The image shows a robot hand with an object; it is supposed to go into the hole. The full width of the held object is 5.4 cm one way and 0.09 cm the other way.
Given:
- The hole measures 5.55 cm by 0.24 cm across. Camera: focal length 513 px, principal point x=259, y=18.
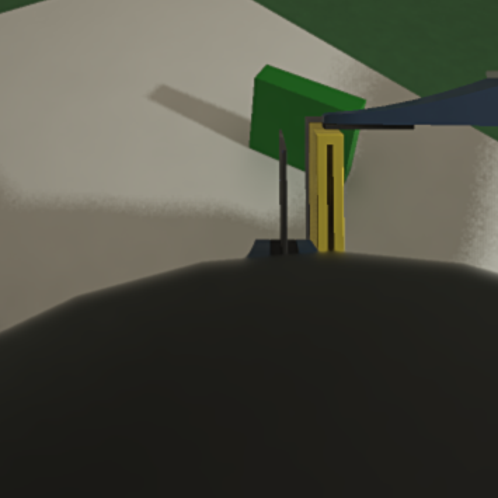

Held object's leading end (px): x=280, y=208
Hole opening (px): x=330, y=223
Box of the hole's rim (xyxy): [326, 144, 335, 303]
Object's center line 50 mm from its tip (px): x=282, y=247
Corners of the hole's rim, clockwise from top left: x=326, y=144, x=333, y=144, x=335, y=303, x=328, y=303
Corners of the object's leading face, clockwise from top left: x=279, y=133, x=281, y=133, x=282, y=286, x=279, y=286
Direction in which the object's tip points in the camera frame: [0.03, 0.17, 0.99]
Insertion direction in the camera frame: [0.02, 0.09, 1.00]
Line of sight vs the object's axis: 11°
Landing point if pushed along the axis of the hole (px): x=280, y=204
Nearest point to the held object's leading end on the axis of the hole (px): x=332, y=226
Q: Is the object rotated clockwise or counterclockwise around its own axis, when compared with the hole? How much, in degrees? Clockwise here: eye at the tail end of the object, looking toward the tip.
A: 0°
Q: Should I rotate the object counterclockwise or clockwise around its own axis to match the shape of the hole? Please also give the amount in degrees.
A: 0°
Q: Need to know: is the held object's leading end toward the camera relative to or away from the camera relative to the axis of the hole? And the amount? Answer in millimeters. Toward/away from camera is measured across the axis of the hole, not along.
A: Toward, 10 mm
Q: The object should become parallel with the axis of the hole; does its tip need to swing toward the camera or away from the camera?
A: Toward
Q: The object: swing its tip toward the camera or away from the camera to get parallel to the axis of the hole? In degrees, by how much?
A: Toward, 5°
